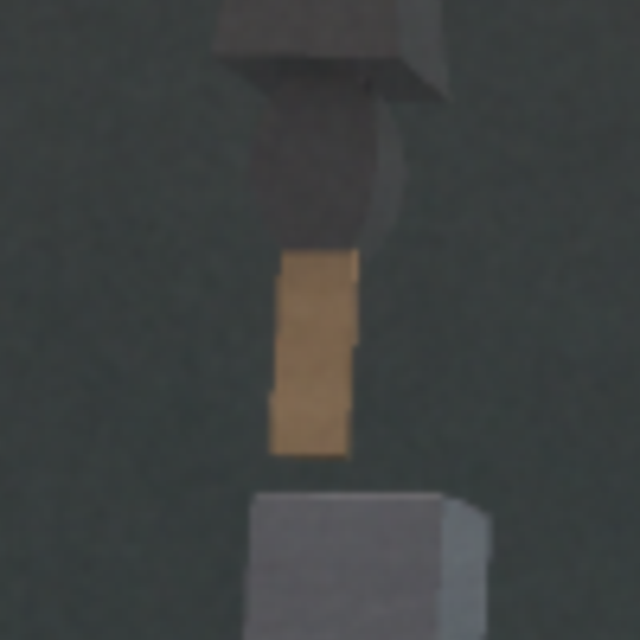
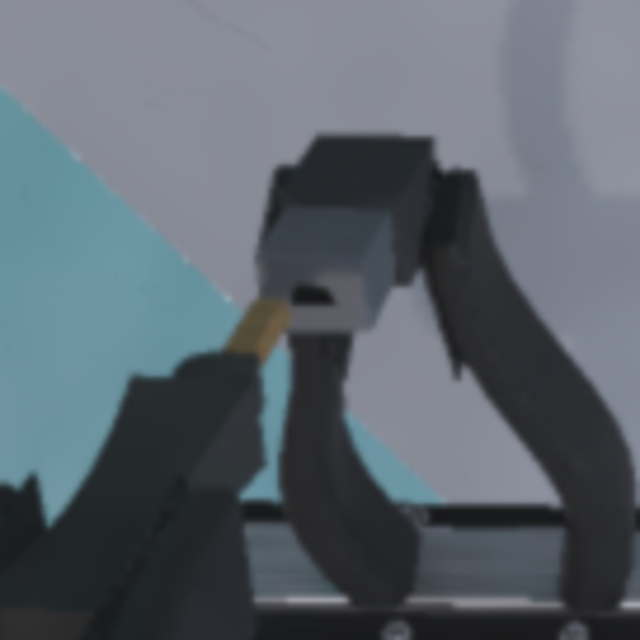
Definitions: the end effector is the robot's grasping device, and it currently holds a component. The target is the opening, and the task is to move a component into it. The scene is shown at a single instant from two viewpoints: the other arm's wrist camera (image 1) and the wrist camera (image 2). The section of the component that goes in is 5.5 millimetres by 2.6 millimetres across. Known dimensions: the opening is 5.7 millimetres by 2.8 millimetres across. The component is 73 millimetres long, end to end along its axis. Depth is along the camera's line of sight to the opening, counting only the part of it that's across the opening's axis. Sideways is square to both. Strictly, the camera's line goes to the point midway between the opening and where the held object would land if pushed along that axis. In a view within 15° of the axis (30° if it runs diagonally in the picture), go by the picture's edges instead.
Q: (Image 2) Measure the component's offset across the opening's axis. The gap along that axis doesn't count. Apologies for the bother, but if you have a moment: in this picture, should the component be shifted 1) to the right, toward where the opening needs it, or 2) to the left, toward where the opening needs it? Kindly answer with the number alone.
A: 1
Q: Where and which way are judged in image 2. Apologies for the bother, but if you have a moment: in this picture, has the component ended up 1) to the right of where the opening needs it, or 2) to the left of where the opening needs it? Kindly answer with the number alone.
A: 2
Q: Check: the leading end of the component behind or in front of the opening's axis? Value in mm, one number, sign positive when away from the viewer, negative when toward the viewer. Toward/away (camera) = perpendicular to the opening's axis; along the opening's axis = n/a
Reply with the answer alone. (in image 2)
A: 2.5
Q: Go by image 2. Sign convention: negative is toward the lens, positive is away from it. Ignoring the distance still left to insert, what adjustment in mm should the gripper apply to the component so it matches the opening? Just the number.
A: -2.5
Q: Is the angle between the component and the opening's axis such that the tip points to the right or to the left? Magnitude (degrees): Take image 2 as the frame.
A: 0°
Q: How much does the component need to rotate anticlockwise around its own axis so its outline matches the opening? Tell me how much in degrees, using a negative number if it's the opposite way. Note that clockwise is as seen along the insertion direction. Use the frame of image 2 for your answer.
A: 0
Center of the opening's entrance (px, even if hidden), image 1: (374, 502)
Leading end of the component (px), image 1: (314, 457)
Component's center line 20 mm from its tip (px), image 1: (328, 191)
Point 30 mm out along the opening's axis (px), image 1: (393, 105)
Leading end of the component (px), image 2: (269, 308)
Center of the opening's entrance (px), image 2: (312, 295)
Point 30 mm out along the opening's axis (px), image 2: (244, 411)
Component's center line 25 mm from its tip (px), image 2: (209, 405)
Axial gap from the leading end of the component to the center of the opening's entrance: 3.3 mm
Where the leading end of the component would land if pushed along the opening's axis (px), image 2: (277, 296)
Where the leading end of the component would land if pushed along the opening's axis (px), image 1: (312, 501)
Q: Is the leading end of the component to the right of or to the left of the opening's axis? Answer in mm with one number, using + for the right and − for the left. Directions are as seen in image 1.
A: -4.2
